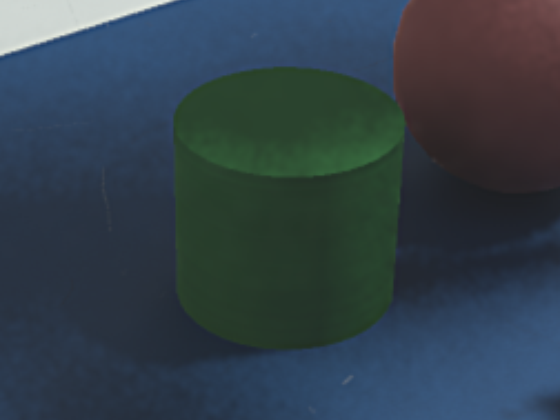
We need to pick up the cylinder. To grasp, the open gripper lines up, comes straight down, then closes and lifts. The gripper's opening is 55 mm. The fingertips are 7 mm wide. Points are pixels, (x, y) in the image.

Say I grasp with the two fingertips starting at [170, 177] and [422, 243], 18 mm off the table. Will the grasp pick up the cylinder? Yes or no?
Yes
